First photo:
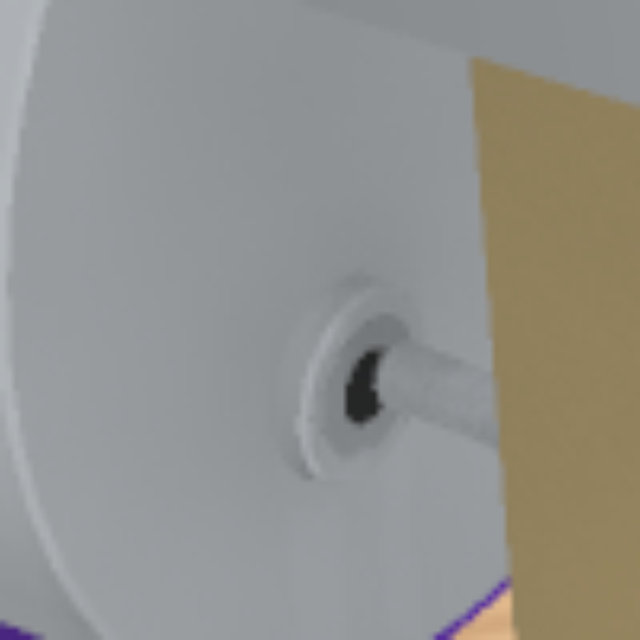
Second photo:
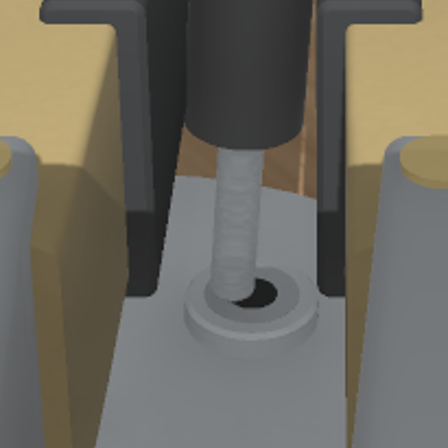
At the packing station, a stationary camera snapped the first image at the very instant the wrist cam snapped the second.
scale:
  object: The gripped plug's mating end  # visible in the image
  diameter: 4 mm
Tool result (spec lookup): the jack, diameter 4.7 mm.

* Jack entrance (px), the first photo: [368, 386]
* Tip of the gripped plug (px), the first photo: [389, 370]
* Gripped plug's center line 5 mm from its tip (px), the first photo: [456, 396]
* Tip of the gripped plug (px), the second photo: [231, 292]
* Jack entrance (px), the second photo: [252, 293]
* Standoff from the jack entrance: 0 mm
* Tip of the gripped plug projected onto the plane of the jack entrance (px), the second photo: [231, 294]
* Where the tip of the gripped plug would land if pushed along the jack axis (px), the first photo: [386, 368]
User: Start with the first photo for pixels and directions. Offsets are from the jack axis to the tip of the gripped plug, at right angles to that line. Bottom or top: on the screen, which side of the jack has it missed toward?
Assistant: top
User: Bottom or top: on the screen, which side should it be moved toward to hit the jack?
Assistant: bottom
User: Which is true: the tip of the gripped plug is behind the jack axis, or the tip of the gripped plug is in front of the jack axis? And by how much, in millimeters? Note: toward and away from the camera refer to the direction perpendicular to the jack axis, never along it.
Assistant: Behind, 1 mm
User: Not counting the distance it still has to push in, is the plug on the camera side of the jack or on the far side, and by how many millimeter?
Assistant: On the far side, 1 mm.
